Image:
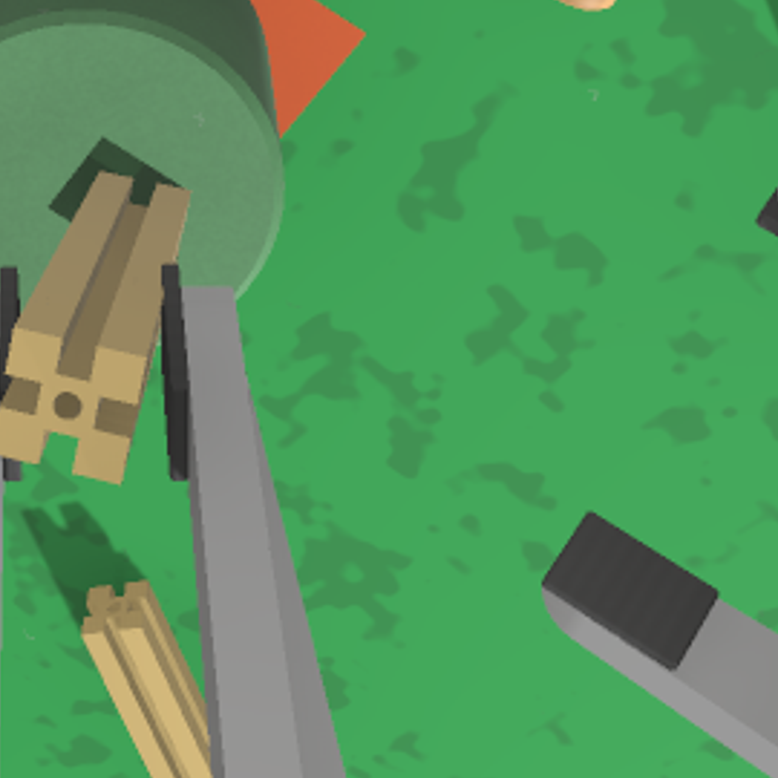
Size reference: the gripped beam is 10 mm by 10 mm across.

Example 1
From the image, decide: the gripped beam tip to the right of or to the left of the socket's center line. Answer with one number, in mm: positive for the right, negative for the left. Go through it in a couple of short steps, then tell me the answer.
Tip at (136, 225), socket at (115, 197)
Gap along the axis ≈ 13.3 mm
Pushed straight in, it lands at (138, 170)
Its miss has a component of 21.7 px to the right
Scale that way ≈ 8.75 px/mm
Offset = 21.7 / 8.75 = 2.5 mm
Final answer: 2.5
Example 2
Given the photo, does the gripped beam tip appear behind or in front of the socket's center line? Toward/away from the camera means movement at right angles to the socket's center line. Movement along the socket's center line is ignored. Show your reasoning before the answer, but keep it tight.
Tip at (136, 225), socket at (115, 197)
Gap along the axis ≈ 13.3 mm
Pushed straight in, it lands at (138, 170)
Its miss has a component of 28.0 px toward the viewer
Scale that way ≈ 7.75 px/mm
Offset = 28.0 / 7.75 = 3.6 mm
Final answer: in front
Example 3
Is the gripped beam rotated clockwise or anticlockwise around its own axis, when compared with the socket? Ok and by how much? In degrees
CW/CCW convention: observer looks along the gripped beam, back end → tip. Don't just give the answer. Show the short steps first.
Across its tip, its midline runs from (91, 215) to (182, 234)
Matched to the socket, that would run from (98, 197) to (174, 252)
So it's rolled about 25° anticlockwise
Final answer: 25° anticlockwise
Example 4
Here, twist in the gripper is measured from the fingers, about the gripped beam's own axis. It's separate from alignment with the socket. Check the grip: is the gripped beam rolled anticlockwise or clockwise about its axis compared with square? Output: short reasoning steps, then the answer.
Across its tip, its midline runs from (91, 215) to (182, 234)
Square in the fingers, that would run from (90, 224) to (183, 225)
So it's rolled about 12° clockwise
Final answer: clockwise
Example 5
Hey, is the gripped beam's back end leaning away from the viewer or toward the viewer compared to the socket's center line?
toward
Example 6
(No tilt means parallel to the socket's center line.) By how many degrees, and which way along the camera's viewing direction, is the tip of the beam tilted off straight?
16° away from the camera
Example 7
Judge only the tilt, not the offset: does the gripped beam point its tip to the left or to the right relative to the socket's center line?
right
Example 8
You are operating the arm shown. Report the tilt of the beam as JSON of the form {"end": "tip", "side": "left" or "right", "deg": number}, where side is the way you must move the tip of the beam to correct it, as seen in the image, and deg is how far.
{"end": "tip", "side": "left", "deg": 4}
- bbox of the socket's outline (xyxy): [47, 136, 184, 257]
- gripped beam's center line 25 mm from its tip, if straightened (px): (133, 346)
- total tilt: 16°
